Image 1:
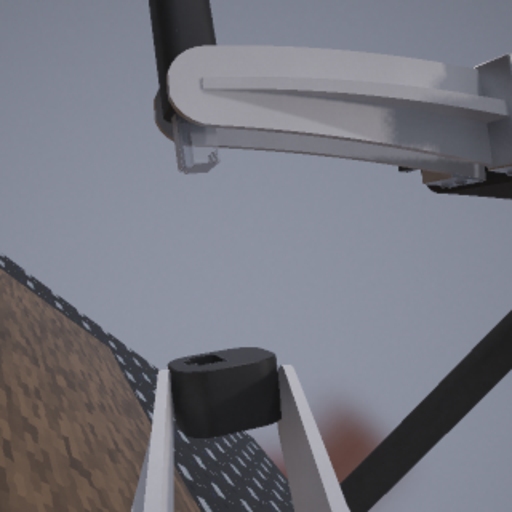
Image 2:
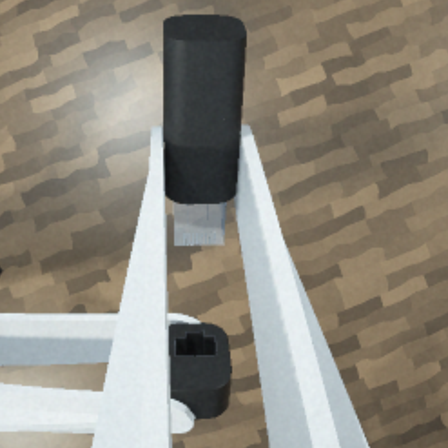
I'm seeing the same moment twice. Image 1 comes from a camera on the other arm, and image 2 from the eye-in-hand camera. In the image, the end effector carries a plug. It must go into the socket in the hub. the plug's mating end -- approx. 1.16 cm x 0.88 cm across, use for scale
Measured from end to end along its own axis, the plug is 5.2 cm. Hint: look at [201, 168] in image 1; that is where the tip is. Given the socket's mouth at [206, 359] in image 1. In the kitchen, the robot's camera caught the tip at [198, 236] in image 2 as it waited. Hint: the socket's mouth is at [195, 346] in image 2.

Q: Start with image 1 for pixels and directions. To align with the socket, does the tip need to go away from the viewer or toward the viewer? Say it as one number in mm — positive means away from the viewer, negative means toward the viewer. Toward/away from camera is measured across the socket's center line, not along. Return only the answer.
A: -2
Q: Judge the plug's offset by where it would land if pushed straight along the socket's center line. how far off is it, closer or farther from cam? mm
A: farther, 2 mm
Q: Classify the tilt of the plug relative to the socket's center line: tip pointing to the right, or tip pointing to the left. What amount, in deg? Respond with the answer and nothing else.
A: 0 degrees
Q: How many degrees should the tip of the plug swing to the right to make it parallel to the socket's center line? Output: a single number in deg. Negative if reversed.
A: 0
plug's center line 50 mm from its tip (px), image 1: [178, 1]
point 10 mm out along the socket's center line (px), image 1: [201, 320]
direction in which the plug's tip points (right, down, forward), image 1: [0.13, 0.97, 0.20]
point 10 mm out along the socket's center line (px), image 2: [195, 325]
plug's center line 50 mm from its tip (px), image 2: [204, 37]
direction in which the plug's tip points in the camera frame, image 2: [-0.02, 0.86, 0.52]
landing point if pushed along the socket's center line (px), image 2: [197, 360]
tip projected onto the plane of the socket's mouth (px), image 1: [225, 356]
